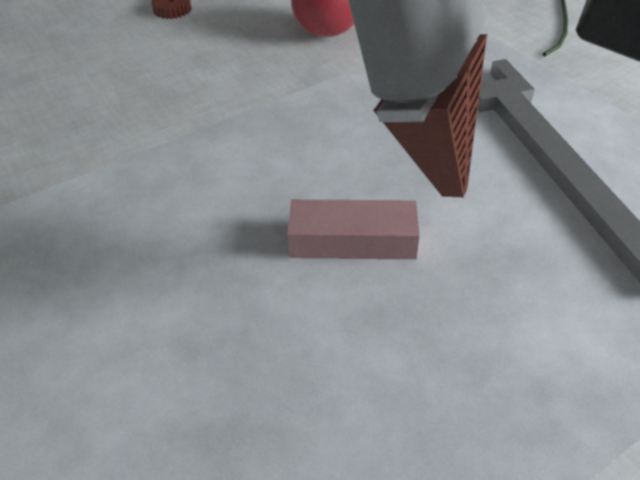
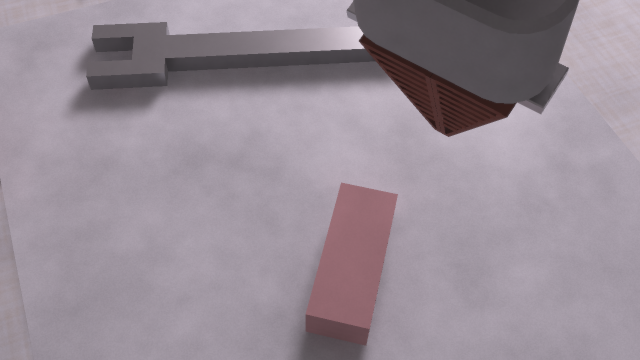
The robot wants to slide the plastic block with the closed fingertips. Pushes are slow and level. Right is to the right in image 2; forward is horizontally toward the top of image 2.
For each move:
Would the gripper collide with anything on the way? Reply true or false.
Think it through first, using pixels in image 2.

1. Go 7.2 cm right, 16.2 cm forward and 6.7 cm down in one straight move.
Path of the gripper's tip: [447, 123] to [507, 10]
Height above the table: 7.4 cm to 0.7 cm
Nothing is in the way.
Answer: false
